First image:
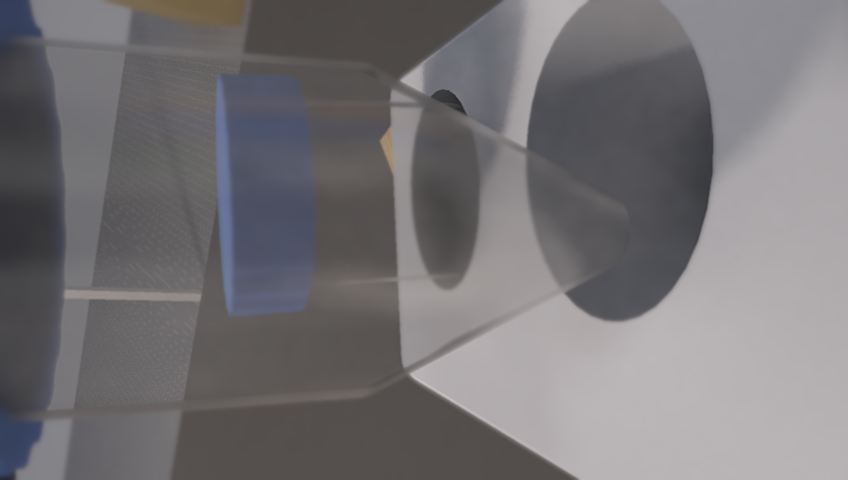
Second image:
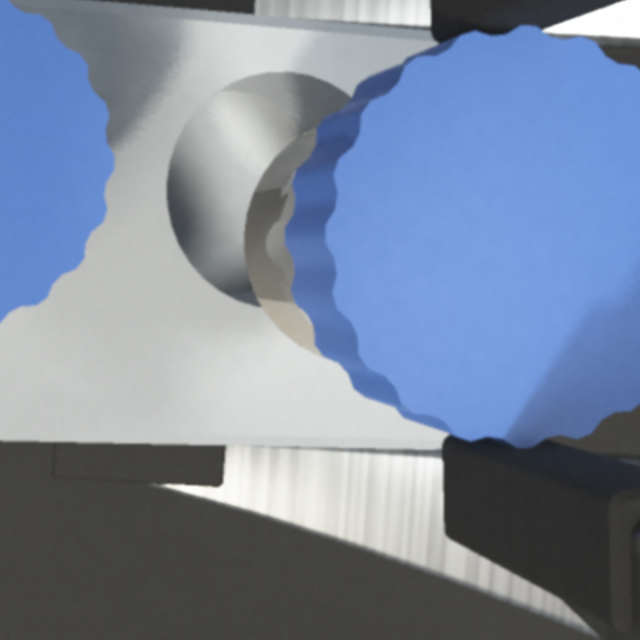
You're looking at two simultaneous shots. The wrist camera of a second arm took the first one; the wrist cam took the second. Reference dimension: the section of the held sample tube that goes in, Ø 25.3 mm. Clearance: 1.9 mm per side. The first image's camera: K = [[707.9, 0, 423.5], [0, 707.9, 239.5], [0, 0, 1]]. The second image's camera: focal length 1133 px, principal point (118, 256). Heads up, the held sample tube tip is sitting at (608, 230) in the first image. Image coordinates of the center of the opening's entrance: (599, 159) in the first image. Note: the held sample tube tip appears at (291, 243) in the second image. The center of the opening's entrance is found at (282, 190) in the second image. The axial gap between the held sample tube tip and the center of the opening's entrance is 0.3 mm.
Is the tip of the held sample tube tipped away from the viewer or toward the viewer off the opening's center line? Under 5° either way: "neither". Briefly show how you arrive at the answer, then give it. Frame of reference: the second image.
Tip at (291, 243)
50 mm back along its center line: (495, 237)
If it were straight, that would be at (494, 264)
The difference has a component of 0.2 px away from the viewer
At about 11.76 px/mm, that's 0.2 / 11.76 = 0.0 mm
Its rear end leans asin(0.0 / 50) = 0° that way
Answer: neither

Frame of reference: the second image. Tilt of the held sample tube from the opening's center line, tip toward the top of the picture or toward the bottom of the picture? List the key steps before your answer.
Tip at (291, 243)
50 mm back along its center line: (495, 237)
If it were straight, that would be at (494, 264)
The difference has a component of 26.7 px toward the top of the picture
At about 12.67 px/mm, that's 26.7 / 12.67 = 2.1 mm
Its rear end leans asin(2.1 / 50) = 2° that way, so its tip points toward the bottom of the picture
Answer: Down

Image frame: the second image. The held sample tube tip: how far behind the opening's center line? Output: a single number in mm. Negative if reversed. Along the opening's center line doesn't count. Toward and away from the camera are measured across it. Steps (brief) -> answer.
The second image: tip at (291, 243), opening at (282, 190)
The first image: tip at (608, 230), opening at (599, 159)
Let g be the gap along the axis, d the offset away from the second image's camera, and s the offset downward in the second image
s ≈ 6.4 mm
In the second image it looks 0.8 mm out along the axis: 0.31 g + 0.95 d - 0.07 s = 0.8
In the first image it looks -0.9 mm out along the axis: 0.84 g - 0.53 d - 0.07 s = -0.9
Solving: g = 0.2 mm, d = 1.2 mm
Answer: 1.2
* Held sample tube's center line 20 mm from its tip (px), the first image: (388, 230)
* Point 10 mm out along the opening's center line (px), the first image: (497, 160)
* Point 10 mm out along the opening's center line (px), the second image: (310, 189)
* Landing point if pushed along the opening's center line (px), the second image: (290, 243)
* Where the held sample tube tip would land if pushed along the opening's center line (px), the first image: (611, 230)

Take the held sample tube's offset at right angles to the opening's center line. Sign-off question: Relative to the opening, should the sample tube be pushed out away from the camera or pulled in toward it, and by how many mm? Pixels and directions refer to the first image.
Out away from the camera, 1.7 mm

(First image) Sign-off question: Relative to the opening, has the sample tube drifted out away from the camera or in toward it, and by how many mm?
In toward the camera, 1.7 mm

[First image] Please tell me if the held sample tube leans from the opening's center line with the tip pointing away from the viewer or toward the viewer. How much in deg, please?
0°

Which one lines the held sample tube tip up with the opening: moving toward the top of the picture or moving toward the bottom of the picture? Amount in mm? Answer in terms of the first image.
Up, 6.3 mm
